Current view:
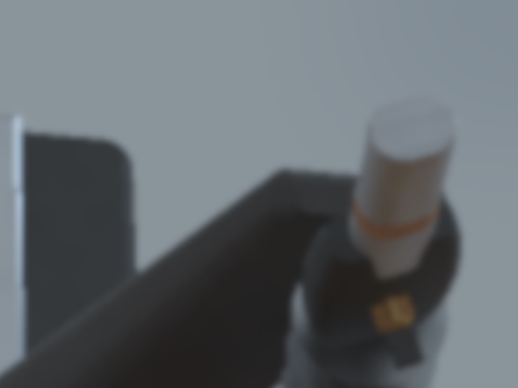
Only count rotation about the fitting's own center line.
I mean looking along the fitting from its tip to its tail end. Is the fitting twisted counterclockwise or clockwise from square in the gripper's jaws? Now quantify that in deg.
15 degrees counterclockwise

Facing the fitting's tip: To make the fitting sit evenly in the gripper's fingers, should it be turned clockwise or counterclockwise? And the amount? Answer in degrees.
15 degrees clockwise

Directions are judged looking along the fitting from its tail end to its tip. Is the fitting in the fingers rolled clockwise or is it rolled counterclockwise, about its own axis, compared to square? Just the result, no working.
clockwise

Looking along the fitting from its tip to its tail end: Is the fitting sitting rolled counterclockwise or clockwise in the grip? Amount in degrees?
15 degrees counterclockwise
